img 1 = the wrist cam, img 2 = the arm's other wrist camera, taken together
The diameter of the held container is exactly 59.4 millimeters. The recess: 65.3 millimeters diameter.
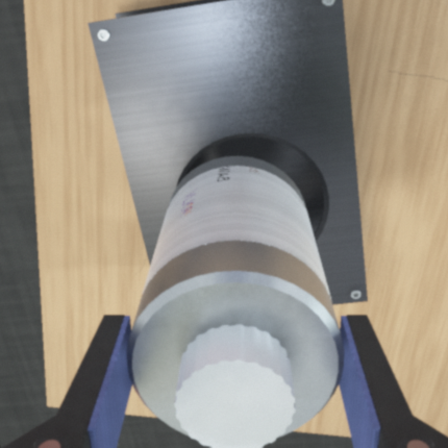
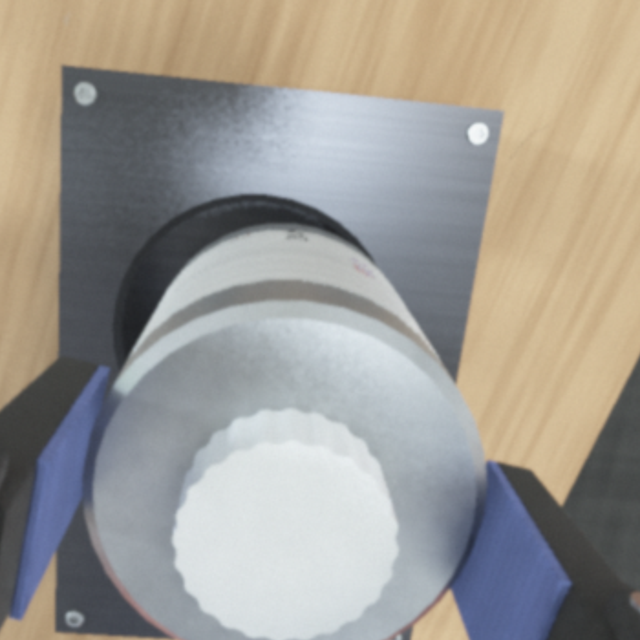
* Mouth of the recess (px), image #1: [251, 206]
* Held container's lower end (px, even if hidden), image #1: [236, 218]
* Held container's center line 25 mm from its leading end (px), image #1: [236, 250]
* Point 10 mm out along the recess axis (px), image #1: [251, 217]
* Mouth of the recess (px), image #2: [253, 337]
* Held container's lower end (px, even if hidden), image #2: [280, 349]
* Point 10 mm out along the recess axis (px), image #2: [254, 348]
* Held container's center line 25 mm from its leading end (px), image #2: [281, 381]
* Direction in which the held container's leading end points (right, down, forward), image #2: [0.00, -0.33, 0.94]
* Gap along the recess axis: 9.3 mm
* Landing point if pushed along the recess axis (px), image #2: [278, 338]
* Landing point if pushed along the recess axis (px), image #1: [237, 208]

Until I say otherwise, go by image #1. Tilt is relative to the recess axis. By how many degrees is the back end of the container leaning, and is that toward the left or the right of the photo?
2.0°, toward the right.

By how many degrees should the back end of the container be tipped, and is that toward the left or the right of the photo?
2.0°, toward the left.

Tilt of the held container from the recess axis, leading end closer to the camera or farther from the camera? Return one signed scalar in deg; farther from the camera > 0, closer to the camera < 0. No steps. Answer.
0.5

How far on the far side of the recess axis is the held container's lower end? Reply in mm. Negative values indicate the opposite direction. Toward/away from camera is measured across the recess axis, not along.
1.4

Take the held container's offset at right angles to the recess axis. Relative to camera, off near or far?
Far

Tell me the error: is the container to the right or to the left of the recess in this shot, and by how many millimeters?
To the left, 6.0 millimeters

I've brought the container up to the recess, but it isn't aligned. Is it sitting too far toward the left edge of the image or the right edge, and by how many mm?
The left edge, 6.0 mm
